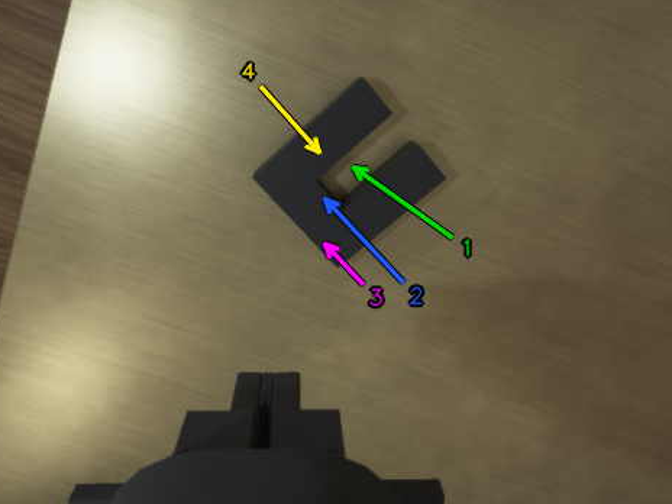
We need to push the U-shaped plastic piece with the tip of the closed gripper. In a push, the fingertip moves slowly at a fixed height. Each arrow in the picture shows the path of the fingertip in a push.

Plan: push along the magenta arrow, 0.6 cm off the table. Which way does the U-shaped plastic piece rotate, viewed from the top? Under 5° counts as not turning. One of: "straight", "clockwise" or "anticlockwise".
clockwise
